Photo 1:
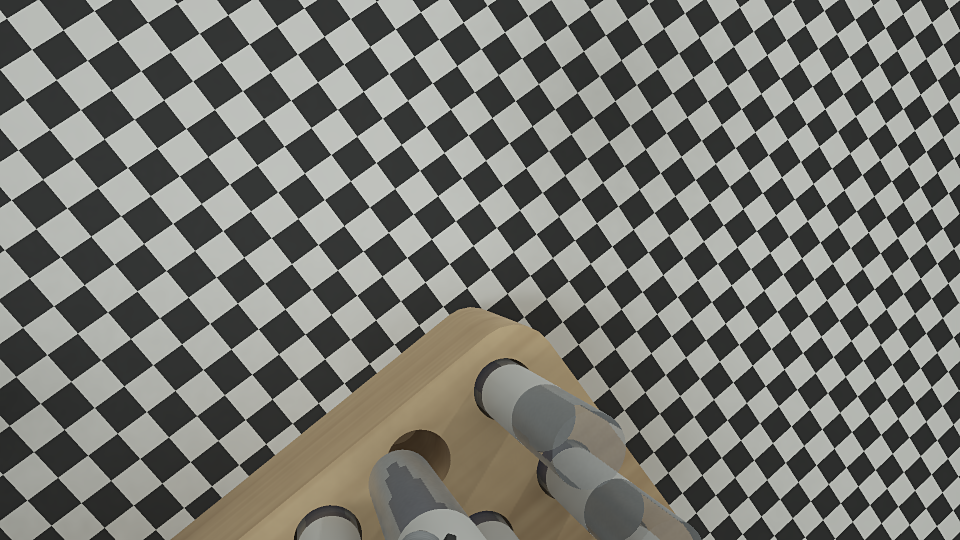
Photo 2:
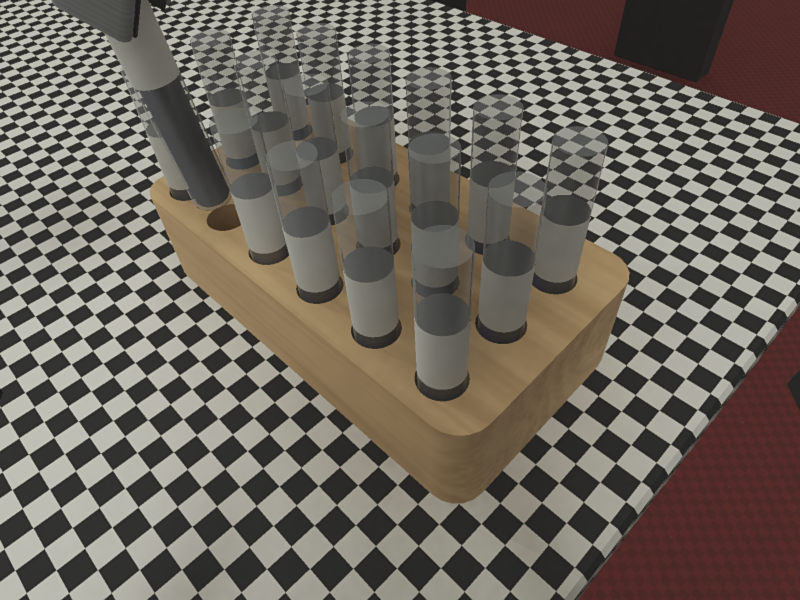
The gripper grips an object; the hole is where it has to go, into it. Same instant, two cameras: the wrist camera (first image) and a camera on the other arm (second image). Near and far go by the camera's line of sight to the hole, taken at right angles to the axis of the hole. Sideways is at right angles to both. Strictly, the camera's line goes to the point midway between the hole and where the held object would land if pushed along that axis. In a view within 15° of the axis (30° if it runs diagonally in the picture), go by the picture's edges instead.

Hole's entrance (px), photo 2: (227, 217)
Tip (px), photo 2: (214, 198)
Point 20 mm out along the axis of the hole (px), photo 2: (213, 175)
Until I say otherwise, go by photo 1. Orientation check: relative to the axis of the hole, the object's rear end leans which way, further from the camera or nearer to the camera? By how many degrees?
Nearer, 5°
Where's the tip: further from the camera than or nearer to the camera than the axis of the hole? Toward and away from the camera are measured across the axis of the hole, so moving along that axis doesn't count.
Nearer
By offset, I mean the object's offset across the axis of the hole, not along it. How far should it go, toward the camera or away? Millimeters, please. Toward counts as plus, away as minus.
-3.6 mm
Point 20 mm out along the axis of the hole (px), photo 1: (434, 489)
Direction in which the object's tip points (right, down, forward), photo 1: [-0.23, 0.03, 0.97]
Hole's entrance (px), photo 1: (418, 461)
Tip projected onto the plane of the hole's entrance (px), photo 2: (224, 228)
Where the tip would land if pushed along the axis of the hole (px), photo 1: (391, 461)
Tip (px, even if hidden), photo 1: (400, 481)
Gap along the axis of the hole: 14.6 mm
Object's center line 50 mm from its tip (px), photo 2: (153, 73)
